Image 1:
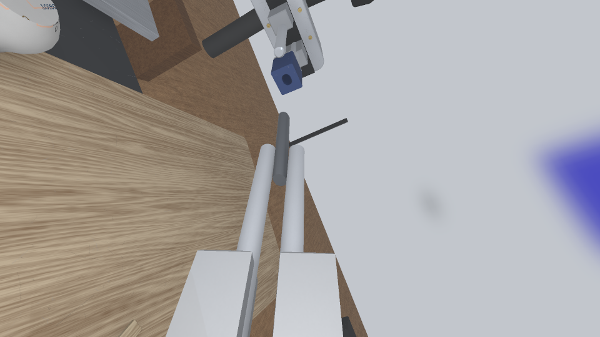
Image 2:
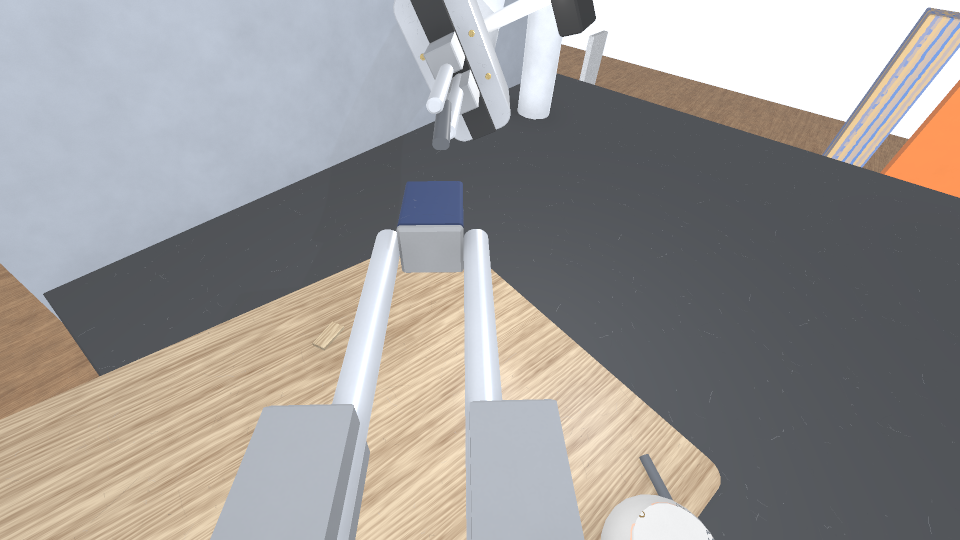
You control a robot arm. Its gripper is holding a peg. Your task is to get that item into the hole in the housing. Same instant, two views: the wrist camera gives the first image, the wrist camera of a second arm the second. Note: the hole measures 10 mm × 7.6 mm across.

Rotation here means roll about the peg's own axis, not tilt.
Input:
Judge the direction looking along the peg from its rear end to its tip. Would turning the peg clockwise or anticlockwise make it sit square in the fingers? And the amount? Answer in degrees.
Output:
24 degrees clockwise

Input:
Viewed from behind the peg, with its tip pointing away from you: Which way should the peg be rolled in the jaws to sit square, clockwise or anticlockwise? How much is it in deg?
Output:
24 degrees clockwise

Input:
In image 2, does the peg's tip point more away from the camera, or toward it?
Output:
toward
